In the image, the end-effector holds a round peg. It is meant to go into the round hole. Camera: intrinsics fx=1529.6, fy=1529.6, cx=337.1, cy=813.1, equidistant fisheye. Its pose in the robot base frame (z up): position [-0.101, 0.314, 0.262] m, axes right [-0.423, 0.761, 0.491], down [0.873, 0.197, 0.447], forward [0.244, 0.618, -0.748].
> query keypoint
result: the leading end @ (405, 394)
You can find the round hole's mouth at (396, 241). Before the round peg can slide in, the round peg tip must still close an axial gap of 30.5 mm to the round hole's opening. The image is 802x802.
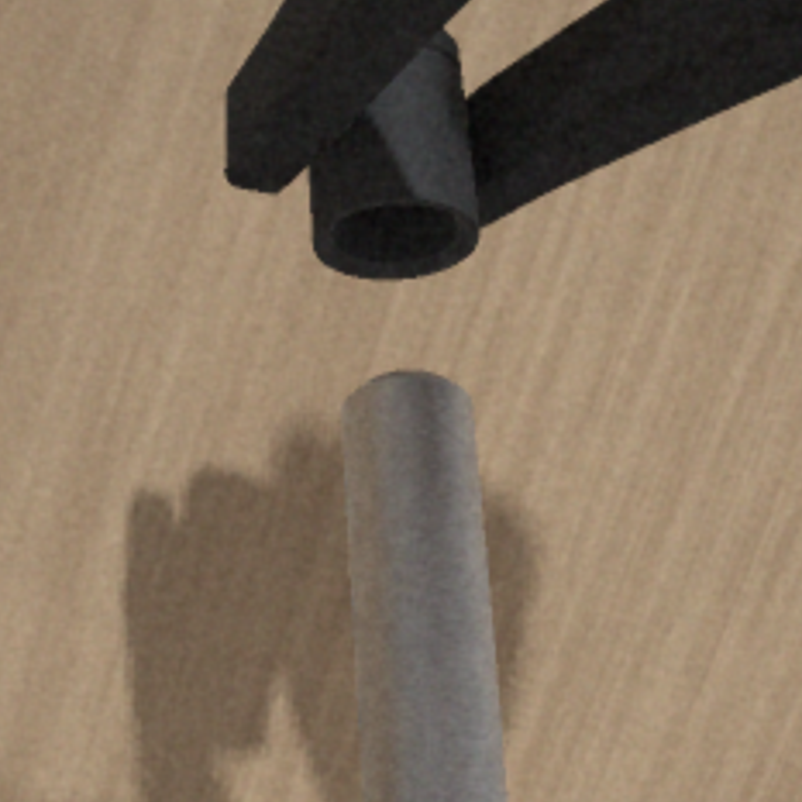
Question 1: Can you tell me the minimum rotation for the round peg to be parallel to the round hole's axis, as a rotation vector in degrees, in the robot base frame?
[-3, 4, 3]
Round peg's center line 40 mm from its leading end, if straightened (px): (429, 729)

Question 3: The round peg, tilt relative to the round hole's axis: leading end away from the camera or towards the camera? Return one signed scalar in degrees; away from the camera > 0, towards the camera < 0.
6

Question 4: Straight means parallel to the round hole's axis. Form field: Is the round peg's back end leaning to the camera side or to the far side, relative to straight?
The back end leans 6° to the camera side.

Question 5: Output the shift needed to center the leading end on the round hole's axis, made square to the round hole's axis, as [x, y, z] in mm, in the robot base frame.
[5.6, 12.3, -10.9]
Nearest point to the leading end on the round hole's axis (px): (412, 448)

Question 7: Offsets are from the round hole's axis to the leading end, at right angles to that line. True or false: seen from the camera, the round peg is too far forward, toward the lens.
True

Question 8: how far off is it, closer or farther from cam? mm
closer, 17.3 mm
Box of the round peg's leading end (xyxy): [357, 369, 453, 417]

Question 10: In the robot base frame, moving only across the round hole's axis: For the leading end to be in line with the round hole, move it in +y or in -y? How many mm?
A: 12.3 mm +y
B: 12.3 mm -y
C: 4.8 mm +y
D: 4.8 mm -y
A
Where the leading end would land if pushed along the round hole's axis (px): (388, 174)
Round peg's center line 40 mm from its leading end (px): (429, 720)
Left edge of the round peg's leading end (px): (357, 397)
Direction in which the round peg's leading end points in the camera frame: [-0.05, -0.97, 0.24]
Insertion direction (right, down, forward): [-0.06, -0.99, 0.14]
